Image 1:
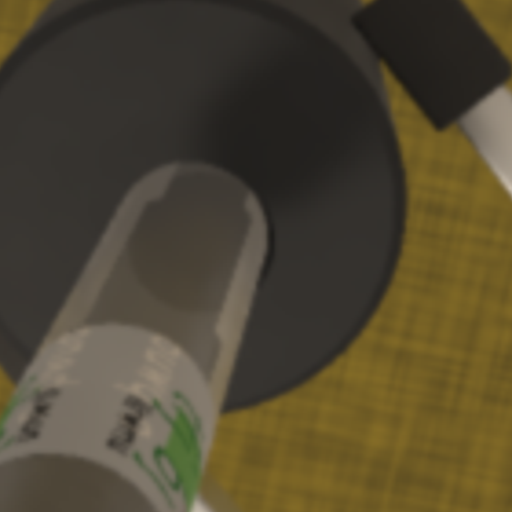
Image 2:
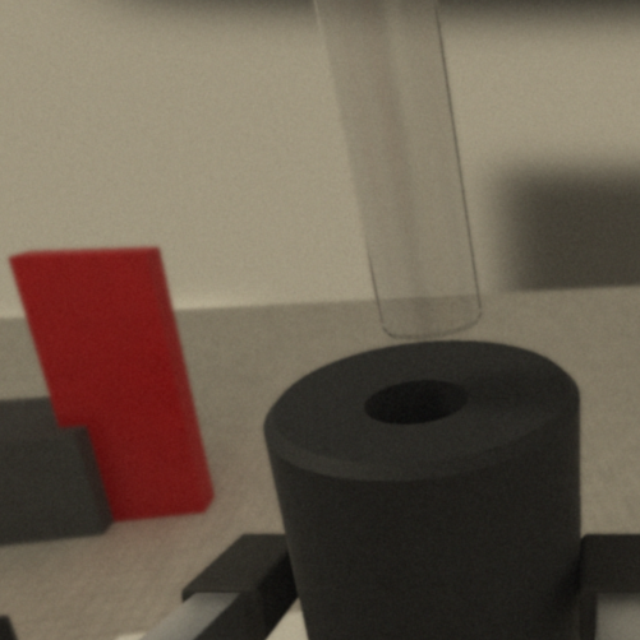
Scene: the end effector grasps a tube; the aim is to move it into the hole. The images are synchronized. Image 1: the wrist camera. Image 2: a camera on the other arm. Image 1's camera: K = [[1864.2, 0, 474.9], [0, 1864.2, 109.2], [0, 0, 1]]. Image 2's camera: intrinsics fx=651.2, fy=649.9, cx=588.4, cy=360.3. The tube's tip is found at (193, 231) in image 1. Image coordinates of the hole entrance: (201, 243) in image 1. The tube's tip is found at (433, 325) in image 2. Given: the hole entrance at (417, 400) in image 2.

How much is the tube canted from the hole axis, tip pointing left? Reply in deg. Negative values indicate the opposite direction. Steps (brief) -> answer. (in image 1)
Tip at (193, 231)
50 mm back along its center line: (95, 464)
If it were straight, that would be at (154, 441)
The difference has a component of 54.0 px left
At about 15.19 px/mm, that's 54.0 / 15.19 = 3.6 mm
Its back end leans asin(3.6 / 50) = 4° that way, so its tip points right
Answer: -4

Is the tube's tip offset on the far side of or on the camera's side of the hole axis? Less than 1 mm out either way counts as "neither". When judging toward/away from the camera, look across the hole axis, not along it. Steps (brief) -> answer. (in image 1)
Image 1: tip at (193, 231), hole at (201, 243)
Image 2: tip at (433, 325), hole at (417, 400)
Let g be the gap along the axis, d the offset away from image 1's camera, and s the offset to the right in image 1
s ≈ -0.9 mm
In image 1 it looks -1.0 mm out along the axis: 0.29 g + 0.96 d + 0.01 s = -1.0
In image 2 it looks 10.2 mm out along the axis: 0.91 g - 0.18 d - 0.38 s = 10.2
Solving: g = 10.0 mm, d = -4.1 mm
Answer: camera's side

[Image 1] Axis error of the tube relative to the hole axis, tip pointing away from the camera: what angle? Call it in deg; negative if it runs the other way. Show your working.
Tip at (193, 231)
50 mm back along its center line: (95, 464)
If it were straight, that would be at (154, 441)
The difference has a component of 32.5 px away from the camera
At about 14.09 px/mm, that's 32.5 / 14.09 = 2.3 mm
Its back end leans asin(2.3 / 50) = 3° that way, so its tip points towards the camera
Answer: -3
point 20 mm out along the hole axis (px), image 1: (190, 308)
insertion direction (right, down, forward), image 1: [-0.10, -0.22, 0.97]
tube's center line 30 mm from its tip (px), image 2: (393, 95)
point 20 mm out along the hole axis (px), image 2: (401, 261)
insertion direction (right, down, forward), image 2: [0.00, 0.93, 0.38]
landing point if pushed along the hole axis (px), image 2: (439, 390)
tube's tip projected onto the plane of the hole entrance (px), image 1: (198, 202)

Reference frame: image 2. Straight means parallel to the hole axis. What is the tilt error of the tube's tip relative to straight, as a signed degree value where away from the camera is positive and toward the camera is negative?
-3°
